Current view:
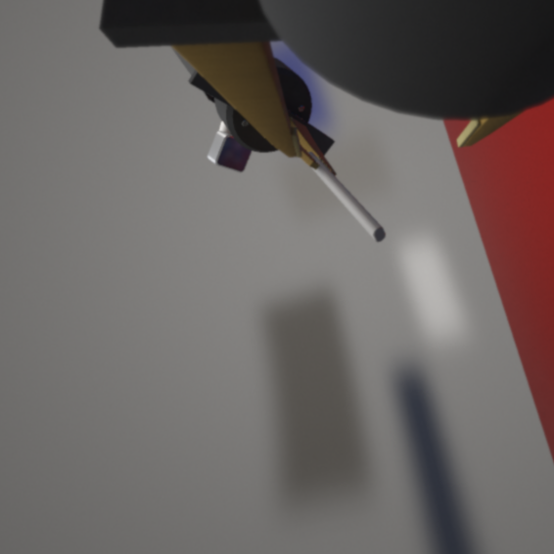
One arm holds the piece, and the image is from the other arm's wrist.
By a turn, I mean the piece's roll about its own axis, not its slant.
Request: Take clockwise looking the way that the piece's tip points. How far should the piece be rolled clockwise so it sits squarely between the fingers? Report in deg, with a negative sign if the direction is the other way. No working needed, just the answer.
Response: 24
